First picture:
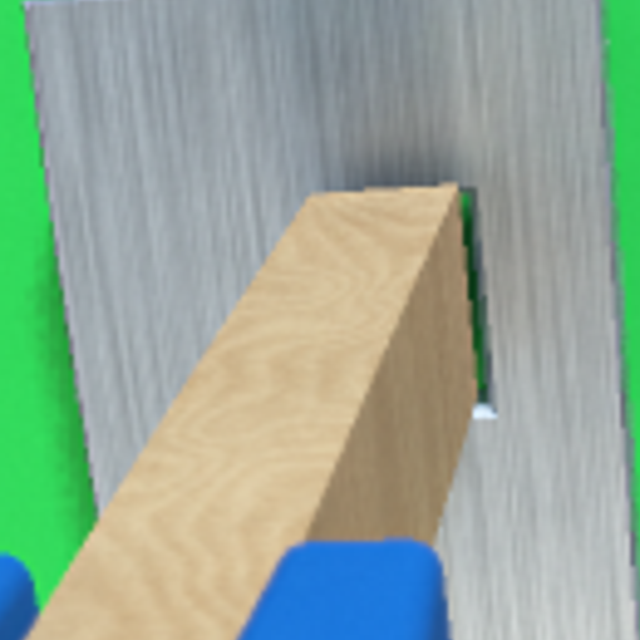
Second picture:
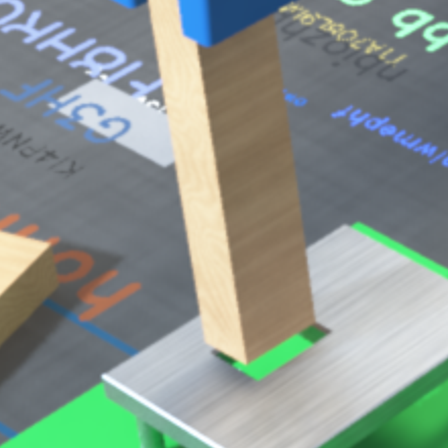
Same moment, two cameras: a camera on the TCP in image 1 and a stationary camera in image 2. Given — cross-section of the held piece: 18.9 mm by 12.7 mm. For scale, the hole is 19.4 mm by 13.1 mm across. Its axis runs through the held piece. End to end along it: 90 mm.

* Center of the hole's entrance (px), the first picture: (403, 307)
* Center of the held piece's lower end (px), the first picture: (394, 296)
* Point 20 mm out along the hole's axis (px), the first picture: (356, 384)
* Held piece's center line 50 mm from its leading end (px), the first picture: (282, 545)
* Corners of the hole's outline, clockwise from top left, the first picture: (319, 204), (468, 196), (486, 409), (342, 414)
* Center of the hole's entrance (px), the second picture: (271, 341)
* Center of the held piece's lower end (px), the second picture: (260, 332)
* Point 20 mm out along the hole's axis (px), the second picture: (260, 264)
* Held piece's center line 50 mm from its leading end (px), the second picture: (229, 123)
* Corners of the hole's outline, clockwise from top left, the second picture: (214, 351), (284, 307), (327, 331), (257, 377)
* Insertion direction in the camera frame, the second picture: [0.02, 0.80, 0.60]
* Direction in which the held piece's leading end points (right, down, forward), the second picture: [0.03, 0.82, 0.57]
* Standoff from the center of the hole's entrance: 0.0038 m
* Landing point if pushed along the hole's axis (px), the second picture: (262, 346)
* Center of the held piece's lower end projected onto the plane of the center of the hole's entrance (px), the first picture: (402, 283)
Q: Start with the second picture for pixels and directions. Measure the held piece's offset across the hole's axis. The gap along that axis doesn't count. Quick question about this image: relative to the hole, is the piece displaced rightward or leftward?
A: It's displaced leftward.
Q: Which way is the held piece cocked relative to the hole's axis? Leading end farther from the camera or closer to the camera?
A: Closer
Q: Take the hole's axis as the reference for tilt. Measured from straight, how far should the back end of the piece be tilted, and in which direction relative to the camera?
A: 2.7°, toward the camera
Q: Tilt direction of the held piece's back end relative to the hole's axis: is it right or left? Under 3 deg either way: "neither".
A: neither
